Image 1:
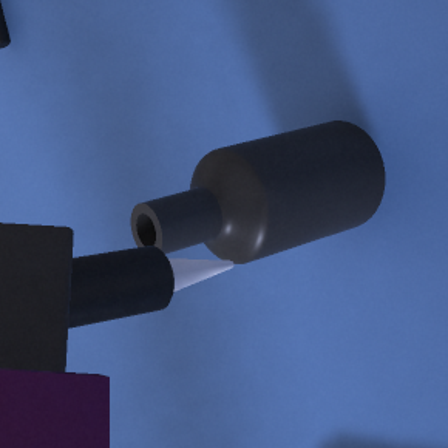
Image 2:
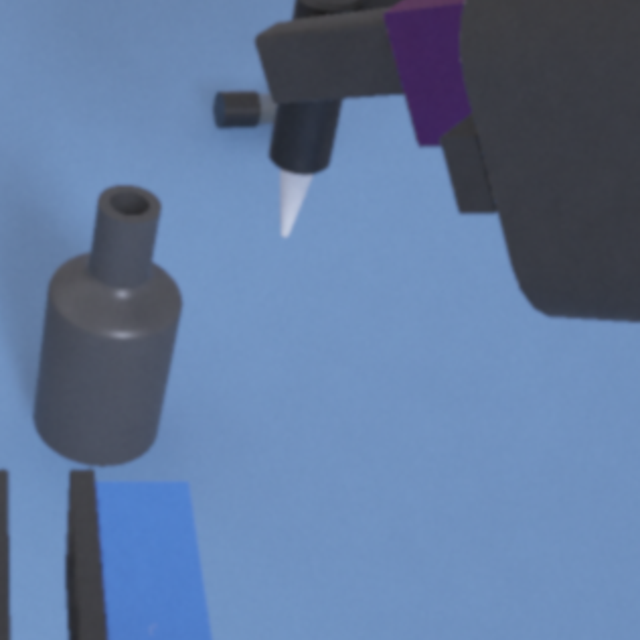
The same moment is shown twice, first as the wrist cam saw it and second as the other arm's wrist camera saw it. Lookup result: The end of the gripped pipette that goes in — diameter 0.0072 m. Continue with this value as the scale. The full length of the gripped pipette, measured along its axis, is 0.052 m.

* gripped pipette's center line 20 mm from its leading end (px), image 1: (142, 280)
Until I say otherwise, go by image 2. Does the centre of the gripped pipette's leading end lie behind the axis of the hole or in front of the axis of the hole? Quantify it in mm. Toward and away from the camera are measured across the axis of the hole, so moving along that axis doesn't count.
in front, 2.5 mm
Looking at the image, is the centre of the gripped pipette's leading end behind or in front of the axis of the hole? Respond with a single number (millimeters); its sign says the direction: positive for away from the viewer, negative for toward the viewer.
-2.5
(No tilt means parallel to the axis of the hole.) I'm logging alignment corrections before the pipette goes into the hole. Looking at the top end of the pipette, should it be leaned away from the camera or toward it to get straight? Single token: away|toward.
toward
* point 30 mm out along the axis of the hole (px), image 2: (149, 79)
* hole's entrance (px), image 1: (146, 230)
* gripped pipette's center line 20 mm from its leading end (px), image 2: (301, 146)
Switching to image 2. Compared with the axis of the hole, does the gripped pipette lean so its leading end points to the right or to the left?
right
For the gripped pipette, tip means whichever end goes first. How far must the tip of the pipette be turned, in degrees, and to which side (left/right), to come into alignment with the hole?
2 degrees, left
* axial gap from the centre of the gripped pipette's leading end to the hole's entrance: 1.5 mm
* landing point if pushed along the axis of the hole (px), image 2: (283, 240)
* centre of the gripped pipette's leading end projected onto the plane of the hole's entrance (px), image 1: (237, 262)
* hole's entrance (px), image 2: (129, 203)
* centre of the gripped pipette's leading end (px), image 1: (231, 264)
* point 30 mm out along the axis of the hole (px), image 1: (32, 263)
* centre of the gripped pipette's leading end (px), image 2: (284, 234)
